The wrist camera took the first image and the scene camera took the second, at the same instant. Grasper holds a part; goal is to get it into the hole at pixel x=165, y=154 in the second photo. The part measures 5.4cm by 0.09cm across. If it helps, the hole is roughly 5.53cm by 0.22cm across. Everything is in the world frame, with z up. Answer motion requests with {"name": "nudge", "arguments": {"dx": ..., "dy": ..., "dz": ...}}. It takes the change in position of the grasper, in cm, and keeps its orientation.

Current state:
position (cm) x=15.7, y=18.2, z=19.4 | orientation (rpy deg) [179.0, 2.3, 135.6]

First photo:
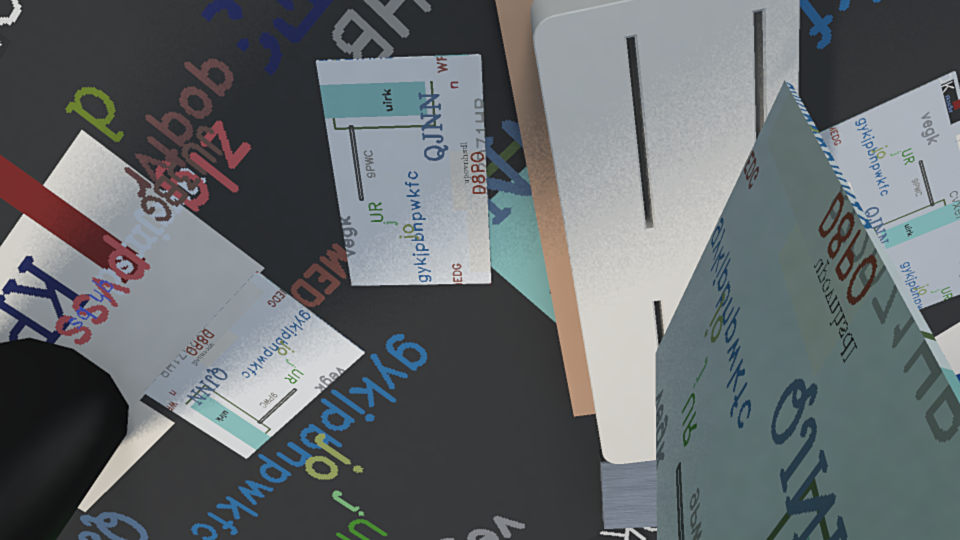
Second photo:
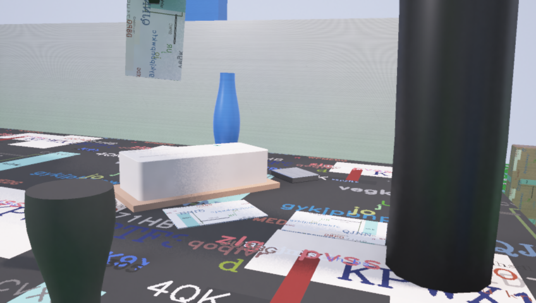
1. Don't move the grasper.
{"name": "nudge", "arguments": {"dx": 0.0, "dy": 0.0, "dz": 0.0}}

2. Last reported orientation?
[179.0, 2.3, 135.6]
